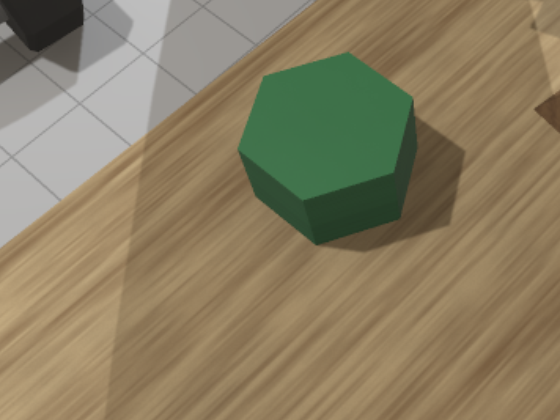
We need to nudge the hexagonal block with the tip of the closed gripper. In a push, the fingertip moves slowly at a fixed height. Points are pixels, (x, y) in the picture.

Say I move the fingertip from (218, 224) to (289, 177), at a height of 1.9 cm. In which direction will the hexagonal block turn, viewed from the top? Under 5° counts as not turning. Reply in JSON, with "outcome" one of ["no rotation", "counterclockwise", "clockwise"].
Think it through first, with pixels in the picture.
In the picture, it goes mostly right.
The center of mass is at (332, 148).
The push's line passes through the center of mass.
Pushing right, through the center of mass, slides it with almost no turn.
Answer: {"outcome": "no rotation"}
